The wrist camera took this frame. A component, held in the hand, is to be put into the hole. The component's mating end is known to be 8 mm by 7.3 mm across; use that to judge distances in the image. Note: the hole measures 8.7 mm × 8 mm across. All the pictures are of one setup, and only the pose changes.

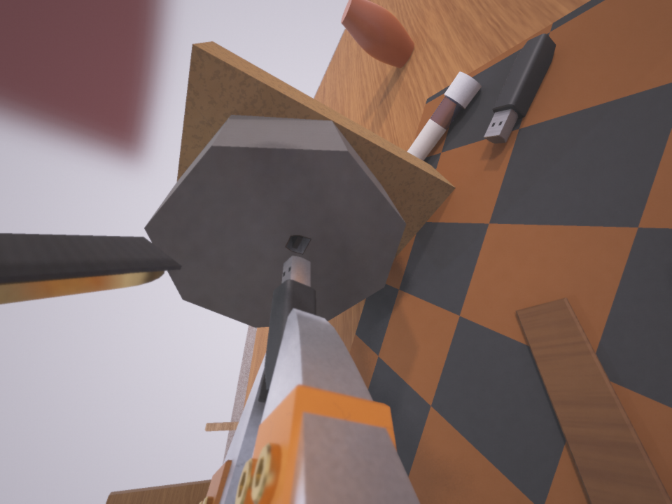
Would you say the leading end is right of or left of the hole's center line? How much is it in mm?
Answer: left, 1.0 mm
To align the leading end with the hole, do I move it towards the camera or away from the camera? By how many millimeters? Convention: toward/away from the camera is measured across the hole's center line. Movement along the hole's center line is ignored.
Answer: away, 1.4 mm
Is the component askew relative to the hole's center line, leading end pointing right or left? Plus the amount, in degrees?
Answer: right, 5°
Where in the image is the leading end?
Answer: [296, 262]

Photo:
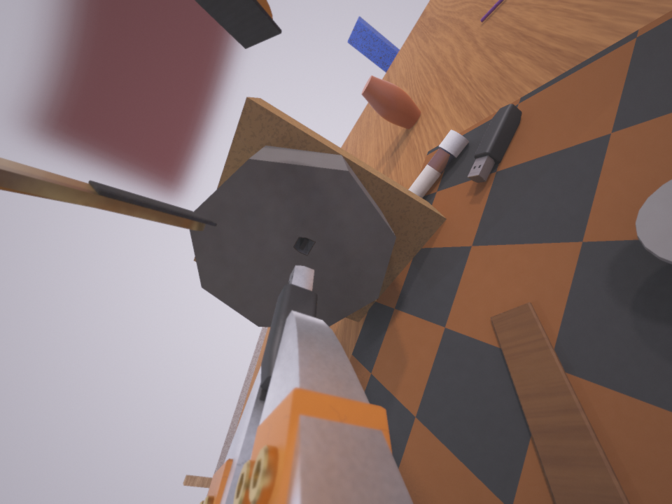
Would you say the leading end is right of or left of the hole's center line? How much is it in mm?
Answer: right, 0.3 mm
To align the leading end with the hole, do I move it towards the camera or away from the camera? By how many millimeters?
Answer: away, 4.1 mm
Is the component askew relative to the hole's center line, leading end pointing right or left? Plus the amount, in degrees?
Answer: right, 2°
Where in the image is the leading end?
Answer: [301, 273]

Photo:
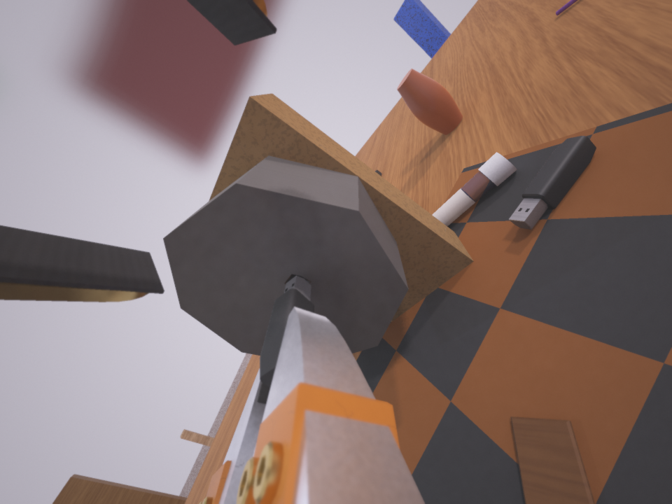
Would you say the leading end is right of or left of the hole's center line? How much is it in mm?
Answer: right, 0.5 mm
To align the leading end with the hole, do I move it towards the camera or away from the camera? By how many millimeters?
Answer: away, 2.7 mm
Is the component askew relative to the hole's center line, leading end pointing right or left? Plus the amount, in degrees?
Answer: left, 4°
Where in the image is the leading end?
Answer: [297, 284]

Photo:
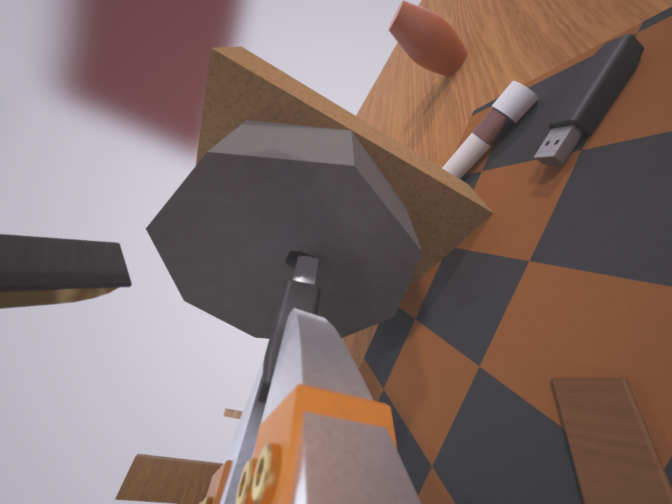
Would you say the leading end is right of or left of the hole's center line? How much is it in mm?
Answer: right, 3.5 mm
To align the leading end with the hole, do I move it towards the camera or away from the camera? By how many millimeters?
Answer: away, 1.8 mm
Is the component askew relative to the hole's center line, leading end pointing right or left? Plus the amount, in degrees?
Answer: right, 1°
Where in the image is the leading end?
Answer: [307, 262]

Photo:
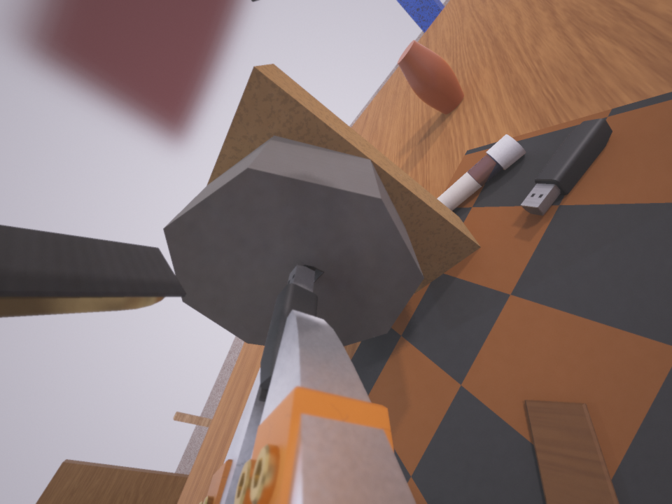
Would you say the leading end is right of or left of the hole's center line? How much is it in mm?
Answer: left, 3.0 mm
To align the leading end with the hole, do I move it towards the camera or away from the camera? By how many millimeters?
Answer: away, 2.0 mm
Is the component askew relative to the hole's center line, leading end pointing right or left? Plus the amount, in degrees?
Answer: left, 1°
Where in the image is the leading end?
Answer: [301, 273]
